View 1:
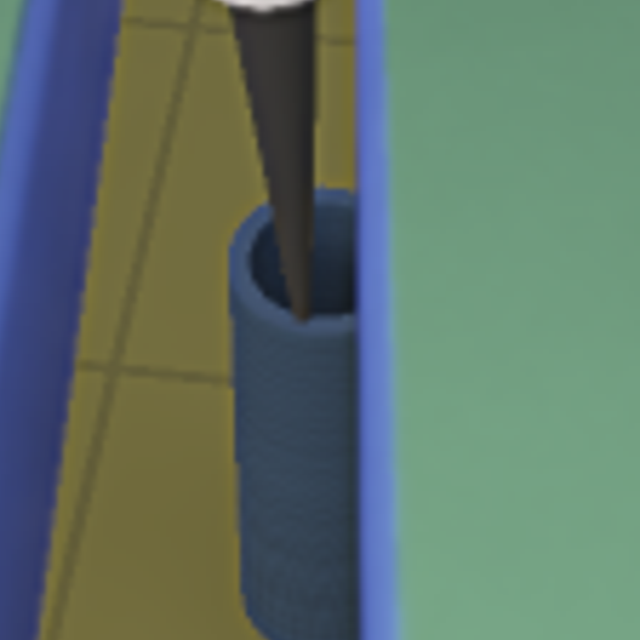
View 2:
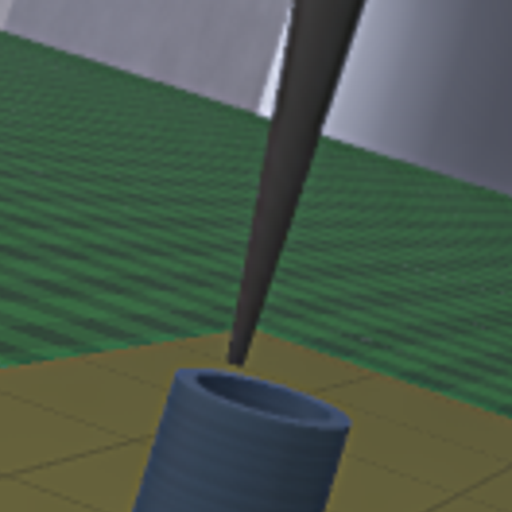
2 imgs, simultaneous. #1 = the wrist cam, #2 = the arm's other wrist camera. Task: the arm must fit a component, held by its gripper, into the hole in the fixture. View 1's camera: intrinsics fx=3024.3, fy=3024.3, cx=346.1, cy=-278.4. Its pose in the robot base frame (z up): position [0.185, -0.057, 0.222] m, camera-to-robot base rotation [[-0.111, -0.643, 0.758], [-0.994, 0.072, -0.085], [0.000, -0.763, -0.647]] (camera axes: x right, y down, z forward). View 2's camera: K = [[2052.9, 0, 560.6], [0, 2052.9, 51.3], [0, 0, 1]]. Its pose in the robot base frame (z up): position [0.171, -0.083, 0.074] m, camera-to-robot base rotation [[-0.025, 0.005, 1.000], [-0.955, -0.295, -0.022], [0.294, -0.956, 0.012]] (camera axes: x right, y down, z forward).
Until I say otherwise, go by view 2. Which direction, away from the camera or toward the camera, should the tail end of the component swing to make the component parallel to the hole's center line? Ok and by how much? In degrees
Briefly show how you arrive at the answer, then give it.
If it were straight, the component would be seen about 80° from end-on
It's seen about 81° from end-on
Its tail end leans 81 - 80 = 1° away from the camera, so its tip points toward the camera
Answer: toward, 1 deg
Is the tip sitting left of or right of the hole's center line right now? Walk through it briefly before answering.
Tip at [234, 363], hole at [264, 397]
Gap along the axis ≈ 3.3 mm
Pushed straight in, it lands at [221, 405]
Its miss has a component of 37.9 px left
Scale that way ≈ 13.15 px/mm
Offset = 37.9 / 13.15 = 2.9 mm
Answer: left
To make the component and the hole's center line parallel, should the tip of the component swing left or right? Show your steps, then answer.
Tip at [234, 363]
20 mm back along its center line: [302, 103]
If it were straight, that would be at [314, 107]
The difference has a component of 12.4 px left
At about 13.46 px/mm, that's 12.4 / 13.46 = 0.9 mm
Its tail end leans asin(0.9 / 20) = 3° that way, so its tip points right
Answer: left
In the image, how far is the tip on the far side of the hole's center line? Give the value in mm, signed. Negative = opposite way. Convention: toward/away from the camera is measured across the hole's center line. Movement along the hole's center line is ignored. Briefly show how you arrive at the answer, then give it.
View 2: tip at [234, 363], hole at [264, 397]
View 1: tip at [302, 316], hole at [322, 259]
Let g be the gap along the axis, d the offset away from view 2's camera, and s the offset to the right in view 2
s ≈ -2.9 mm
In view 2 it looks 1.8 mm out along the axis: 0.98 g + 0.19 d = 1.8
In view 1 it looks -4.1 mm out along the axis: 0.64 g + 0.76 d + 0.13 s = -4.1
Solving: g = 3.3 mm, d = -7.7 mm
Answer: -7.7
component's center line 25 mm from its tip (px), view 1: [280, 77]
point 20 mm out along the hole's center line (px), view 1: [321, 77]
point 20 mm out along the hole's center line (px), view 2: [339, 153]
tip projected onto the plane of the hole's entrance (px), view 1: [302, 344]
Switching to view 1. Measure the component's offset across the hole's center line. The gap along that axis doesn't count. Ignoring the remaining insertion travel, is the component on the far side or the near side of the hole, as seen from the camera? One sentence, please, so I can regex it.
It is on the near side.
